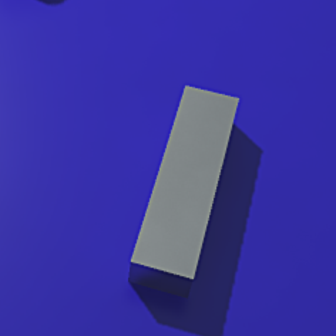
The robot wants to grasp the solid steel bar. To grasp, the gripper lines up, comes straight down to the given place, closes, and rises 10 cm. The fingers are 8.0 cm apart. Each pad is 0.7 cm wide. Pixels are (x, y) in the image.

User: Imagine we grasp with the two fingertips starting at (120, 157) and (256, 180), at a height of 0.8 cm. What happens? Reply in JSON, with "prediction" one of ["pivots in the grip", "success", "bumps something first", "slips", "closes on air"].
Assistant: {"prediction": "success"}
